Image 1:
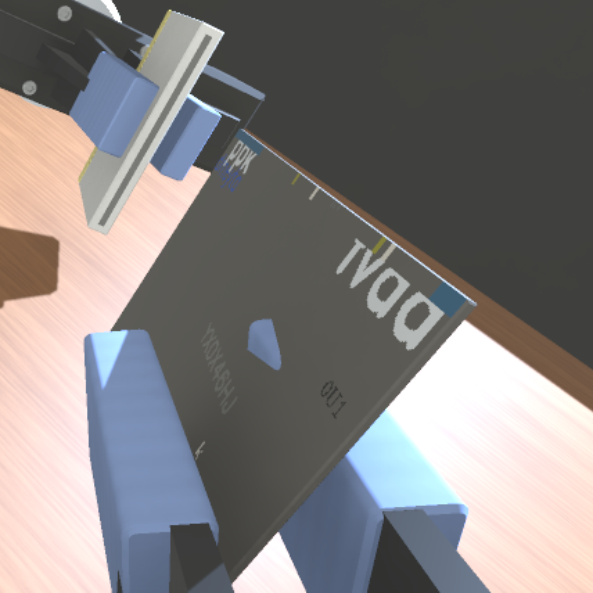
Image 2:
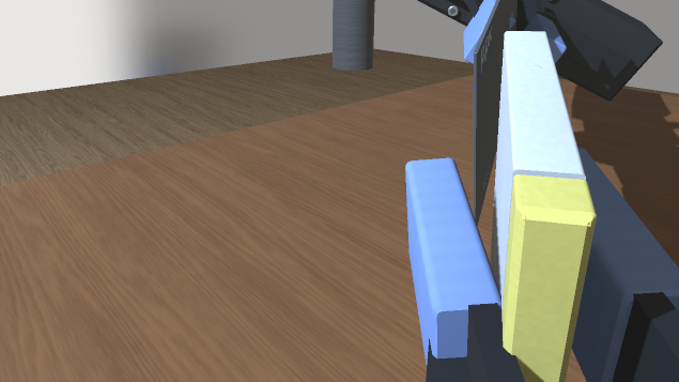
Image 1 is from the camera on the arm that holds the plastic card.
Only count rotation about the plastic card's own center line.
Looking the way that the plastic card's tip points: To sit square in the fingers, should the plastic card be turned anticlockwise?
yes
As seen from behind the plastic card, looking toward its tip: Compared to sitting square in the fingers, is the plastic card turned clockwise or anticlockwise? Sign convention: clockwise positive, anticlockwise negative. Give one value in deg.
+32
